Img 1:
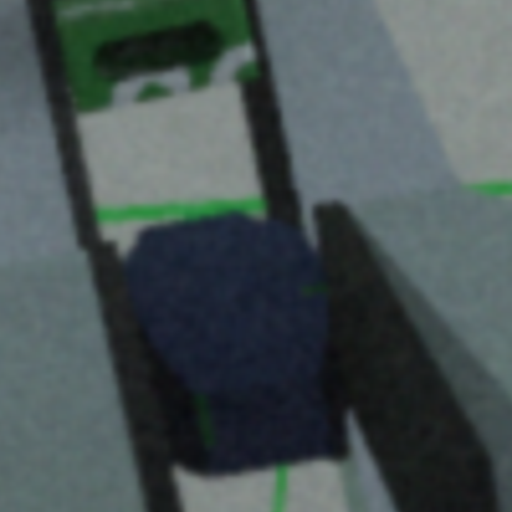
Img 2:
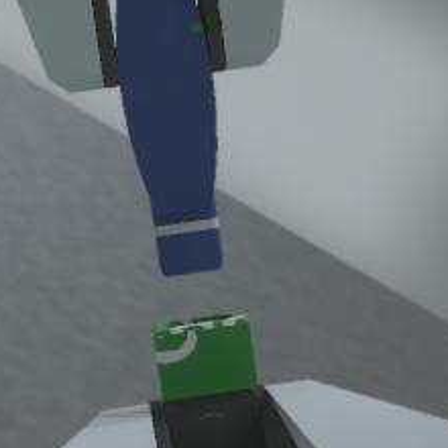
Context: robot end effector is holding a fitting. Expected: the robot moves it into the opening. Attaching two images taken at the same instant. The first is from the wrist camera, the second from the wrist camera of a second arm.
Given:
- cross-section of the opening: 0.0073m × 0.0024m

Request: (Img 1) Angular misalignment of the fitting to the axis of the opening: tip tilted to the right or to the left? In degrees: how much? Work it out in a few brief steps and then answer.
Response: Tip at (193, 230)
30 mm back along its center line: (260, 414)
If it were straight, that would be at (260, 414)
The difference has a component of 0.0 px to the right
At about 23.73 px/mm, that's 0.0 / 23.73 = 0.0 mm
Its rear end leans asin(0.0 / 30) = 0° that way
So: 0°
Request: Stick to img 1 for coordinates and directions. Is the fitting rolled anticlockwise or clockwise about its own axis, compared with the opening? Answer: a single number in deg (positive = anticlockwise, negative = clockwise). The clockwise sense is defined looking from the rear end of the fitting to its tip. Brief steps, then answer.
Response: Across its tip, its midline runs from (140, 239) to (246, 221)
Matched to the opening, that would run from (141, 241) to (246, 219)
So it's rolled about 2° clockwise
So: -2
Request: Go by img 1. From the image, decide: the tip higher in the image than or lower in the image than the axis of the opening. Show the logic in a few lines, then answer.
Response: Tip at (193, 230), opening at (158, 51)
Gap along the axis ≈ 6.9 mm
Pushed straight in, it lands at (182, 198)
Its miss has a component of 146.5 px toward the bottom of the picture
Scale that way ≈ 17.97 px/mm
Offset = 146.5 / 17.97 = 8.2 mm
So: lower
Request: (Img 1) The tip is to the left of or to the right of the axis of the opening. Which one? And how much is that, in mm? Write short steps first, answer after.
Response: Tip at (193, 230), opening at (158, 51)
Gap along the axis ≈ 6.9 mm
Pushed straight in, it lands at (182, 198)
Its miss has a component of 24.3 px to the right
Scale that way ≈ 18.19 px/mm
Offset = 24.3 / 18.19 = 1.3 mm
So: 1.3 mm right
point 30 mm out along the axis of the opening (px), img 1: (213, 184)
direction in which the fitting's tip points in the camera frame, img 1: [-0.02, -0.07, 1.00]
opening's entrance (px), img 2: (198, 320)
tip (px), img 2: (192, 272)
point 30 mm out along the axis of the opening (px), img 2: (159, 43)
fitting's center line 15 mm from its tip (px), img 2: (171, 123)
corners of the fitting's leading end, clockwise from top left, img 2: (164, 274), (220, 266), (221, 269), (164, 277)
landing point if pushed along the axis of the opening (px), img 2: (202, 338)
